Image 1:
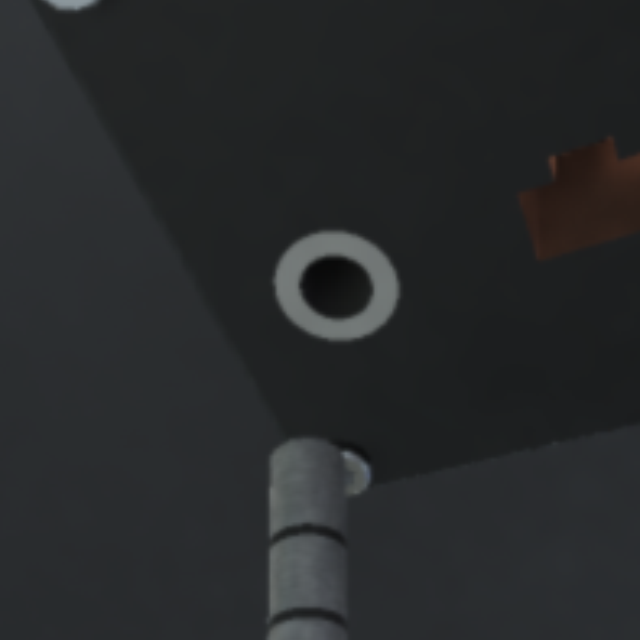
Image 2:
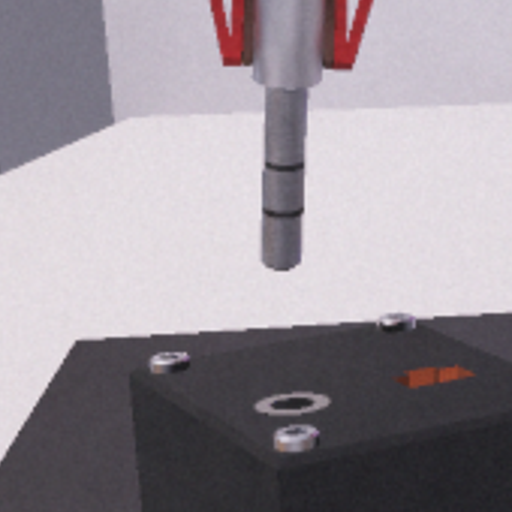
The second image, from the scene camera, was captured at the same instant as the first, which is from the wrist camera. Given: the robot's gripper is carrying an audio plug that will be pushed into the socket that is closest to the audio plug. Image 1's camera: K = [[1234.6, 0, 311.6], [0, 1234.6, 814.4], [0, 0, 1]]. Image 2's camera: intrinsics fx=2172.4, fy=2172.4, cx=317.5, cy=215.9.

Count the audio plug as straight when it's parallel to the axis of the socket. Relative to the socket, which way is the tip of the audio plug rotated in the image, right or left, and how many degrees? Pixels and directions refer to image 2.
Left, 6.1 degrees
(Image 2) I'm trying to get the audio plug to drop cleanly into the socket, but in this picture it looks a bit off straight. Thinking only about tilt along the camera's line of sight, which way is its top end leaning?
Toward the camera
